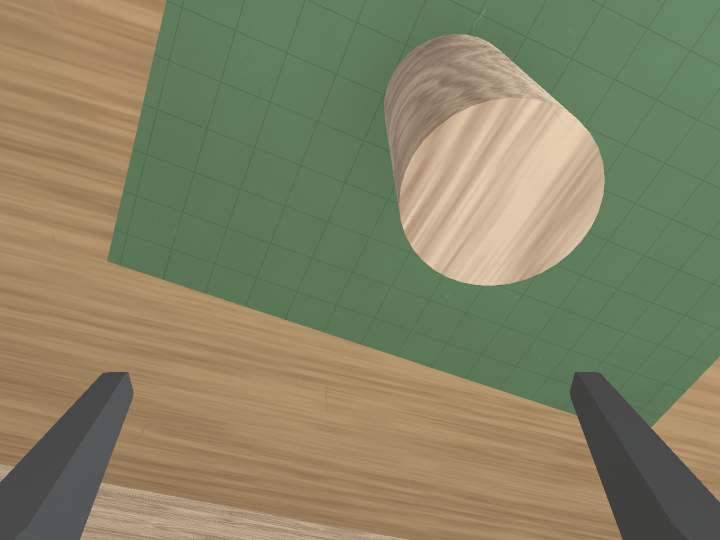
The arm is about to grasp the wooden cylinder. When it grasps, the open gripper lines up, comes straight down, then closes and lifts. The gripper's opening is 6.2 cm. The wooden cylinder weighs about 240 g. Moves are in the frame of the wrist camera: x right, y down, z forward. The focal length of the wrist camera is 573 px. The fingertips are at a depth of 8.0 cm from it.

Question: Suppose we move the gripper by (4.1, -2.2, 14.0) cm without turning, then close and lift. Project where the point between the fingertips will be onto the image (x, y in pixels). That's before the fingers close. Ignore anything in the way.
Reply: (464, 254)

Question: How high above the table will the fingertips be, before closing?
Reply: 9.6 cm

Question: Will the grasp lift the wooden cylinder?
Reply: No

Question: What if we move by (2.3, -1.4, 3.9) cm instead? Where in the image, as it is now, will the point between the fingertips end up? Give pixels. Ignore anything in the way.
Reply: (464, 279)

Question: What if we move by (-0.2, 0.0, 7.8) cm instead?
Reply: (349, 326)

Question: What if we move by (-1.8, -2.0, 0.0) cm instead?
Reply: (223, 241)

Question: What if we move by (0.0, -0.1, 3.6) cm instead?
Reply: (354, 344)
